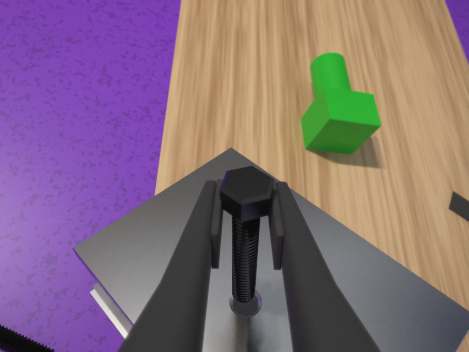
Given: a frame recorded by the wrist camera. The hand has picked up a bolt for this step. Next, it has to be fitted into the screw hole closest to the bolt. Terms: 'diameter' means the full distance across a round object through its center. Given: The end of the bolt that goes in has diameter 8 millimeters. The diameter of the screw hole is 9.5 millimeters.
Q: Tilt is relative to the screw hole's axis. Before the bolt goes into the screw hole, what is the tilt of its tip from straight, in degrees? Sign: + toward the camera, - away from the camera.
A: +3°
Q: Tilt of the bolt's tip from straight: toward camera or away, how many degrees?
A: Toward, 3°
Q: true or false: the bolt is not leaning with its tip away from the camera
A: true
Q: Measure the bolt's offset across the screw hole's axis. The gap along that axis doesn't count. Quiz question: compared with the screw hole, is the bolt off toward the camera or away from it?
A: Toward it
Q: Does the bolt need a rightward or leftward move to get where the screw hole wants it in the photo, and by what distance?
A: Rightward, 1 mm
